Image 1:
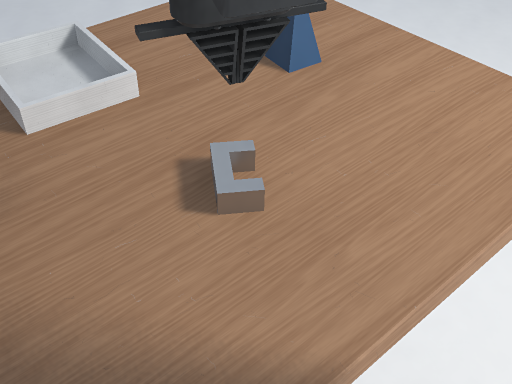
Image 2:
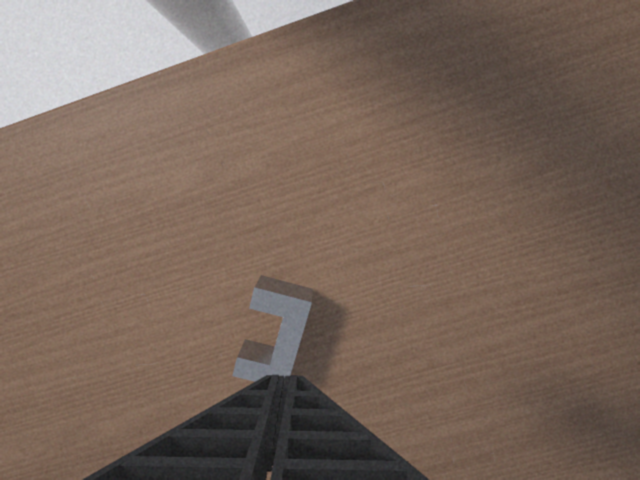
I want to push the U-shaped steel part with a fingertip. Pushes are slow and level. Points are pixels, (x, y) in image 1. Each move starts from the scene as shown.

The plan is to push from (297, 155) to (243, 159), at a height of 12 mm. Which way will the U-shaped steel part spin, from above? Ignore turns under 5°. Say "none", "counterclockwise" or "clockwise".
counterclockwise

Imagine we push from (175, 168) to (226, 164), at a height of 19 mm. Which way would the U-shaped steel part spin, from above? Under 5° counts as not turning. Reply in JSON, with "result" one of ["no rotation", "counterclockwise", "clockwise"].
{"result": "clockwise"}

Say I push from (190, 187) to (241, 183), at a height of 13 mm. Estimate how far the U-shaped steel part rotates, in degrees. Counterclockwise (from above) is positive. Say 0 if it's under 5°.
39

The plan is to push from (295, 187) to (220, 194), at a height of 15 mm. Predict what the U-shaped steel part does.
It slides, and turns clockwise by about 50° (seen from above).

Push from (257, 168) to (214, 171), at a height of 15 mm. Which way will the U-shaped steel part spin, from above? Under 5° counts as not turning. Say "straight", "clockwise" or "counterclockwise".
counterclockwise

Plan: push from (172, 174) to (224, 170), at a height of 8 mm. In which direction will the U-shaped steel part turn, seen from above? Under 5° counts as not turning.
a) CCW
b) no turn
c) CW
c
